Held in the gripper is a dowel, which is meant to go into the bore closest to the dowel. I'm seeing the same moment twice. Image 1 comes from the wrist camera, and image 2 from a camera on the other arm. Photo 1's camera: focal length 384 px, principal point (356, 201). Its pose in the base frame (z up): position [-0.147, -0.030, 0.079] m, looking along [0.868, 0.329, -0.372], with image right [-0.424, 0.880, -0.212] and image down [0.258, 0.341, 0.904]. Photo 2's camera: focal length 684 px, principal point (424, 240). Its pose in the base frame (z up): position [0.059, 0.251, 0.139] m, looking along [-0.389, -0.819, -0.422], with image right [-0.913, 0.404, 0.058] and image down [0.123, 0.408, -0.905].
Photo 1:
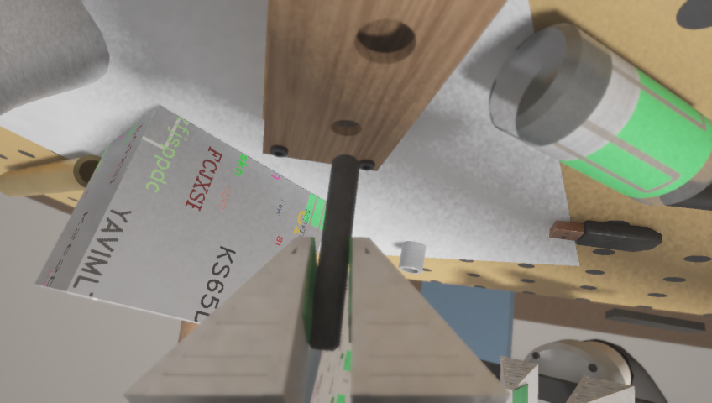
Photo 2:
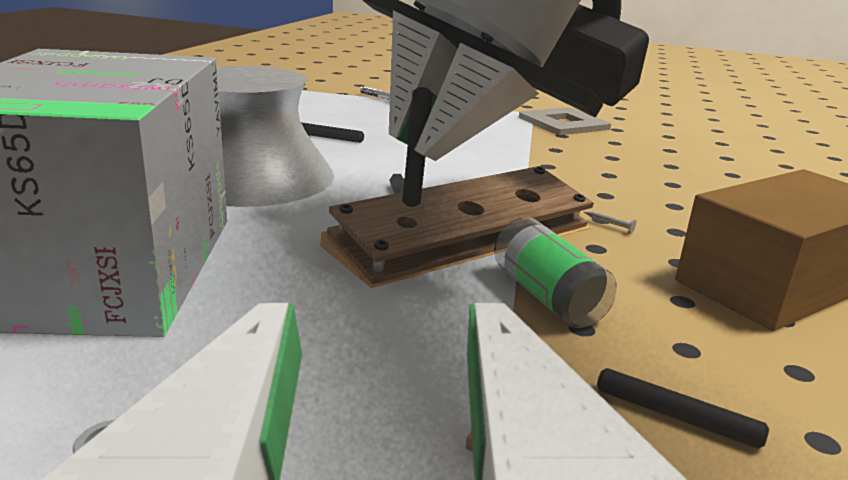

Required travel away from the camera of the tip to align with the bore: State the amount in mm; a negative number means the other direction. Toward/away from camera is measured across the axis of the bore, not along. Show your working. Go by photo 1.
Photo 1: tip at (346, 158), bore at (346, 128)
Photo 2: tip at (411, 203), bore at (406, 222)
Let g be the gap along the axis, d the offset away from photo 1's camera, and s the offset to the right in photo 1
s ≈ 0.7 mm
In photo 1 it looks 8.5 mm out along the axis: 0.86 g + 0.51 d = 8.5
In photo 2 it looks 8.3 mm out along the axis: 0.85 g - 0.39 d - 0.34 s = 8.3
Solving: g = 10.0 mm, d = -0.2 mm
Answer: 0.2
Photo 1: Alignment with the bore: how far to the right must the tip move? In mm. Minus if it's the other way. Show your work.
Tip at (346, 158), bore at (346, 128)
Gap along the axis ≈ 10.0 mm
Pushed straight in, it lands at (348, 128)
Its miss has a component of 2.3 px to the right
Scale that way ≈ 3.38 px/mm
Offset = 2.3 / 3.38 = 0.7 mm
Answer: -0.7
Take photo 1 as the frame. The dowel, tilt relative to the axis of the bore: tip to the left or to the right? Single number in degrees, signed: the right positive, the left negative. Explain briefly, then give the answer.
Tip at (346, 158)
50 mm back along its center line: (323, 342)
If it were straight, that would be at (334, 343)
The difference has a component of 11.0 px to the left
At about 4.09 px/mm, that's 11.0 / 4.09 = 2.7 mm
Its back end leans asin(2.7 / 50) = 3° that way, so its tip points to the right
Answer: 3
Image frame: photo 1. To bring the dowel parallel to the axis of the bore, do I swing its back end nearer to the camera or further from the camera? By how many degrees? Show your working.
If it were straight, the dowel would be seen about 64° from end-on
It's seen about 65° from end-on
Its back end leans 65 - 64 = 1° further from the camera, so its tip points nearer to the camera
Answer: nearer, 1°
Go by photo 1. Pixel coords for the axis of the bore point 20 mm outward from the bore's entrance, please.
(342, 191)
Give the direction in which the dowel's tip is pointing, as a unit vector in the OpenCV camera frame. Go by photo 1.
[0.10, -0.94, 0.32]
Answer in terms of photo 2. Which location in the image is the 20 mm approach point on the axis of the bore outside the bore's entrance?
(413, 183)
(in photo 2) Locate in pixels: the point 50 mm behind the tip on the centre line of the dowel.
(422, 93)
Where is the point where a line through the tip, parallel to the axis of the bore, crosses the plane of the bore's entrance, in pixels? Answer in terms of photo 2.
(408, 223)
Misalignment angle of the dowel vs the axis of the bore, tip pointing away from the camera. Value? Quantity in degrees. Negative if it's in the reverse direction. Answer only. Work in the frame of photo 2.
-1
